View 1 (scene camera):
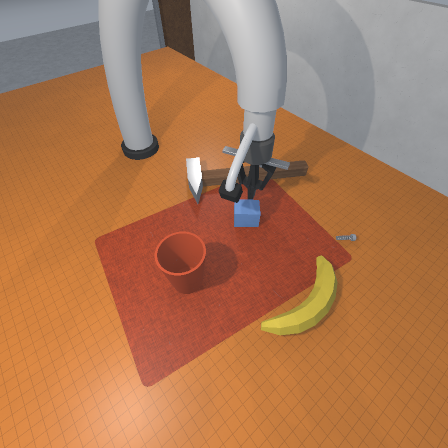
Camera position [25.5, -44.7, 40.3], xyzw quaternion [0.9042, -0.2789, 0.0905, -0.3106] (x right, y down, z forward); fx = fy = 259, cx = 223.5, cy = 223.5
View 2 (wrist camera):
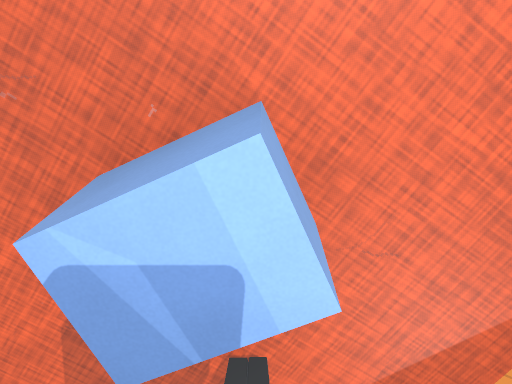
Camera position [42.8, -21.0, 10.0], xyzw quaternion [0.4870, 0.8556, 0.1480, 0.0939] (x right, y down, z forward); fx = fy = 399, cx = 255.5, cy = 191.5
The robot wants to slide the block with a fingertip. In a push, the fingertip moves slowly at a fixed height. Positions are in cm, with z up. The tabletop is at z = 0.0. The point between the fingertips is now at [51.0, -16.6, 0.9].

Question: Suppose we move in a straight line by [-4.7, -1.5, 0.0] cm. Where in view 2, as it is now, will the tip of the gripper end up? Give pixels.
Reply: [293, 233]

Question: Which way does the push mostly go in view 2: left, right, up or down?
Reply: up

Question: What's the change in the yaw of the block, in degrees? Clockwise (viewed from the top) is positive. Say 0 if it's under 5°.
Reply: -23
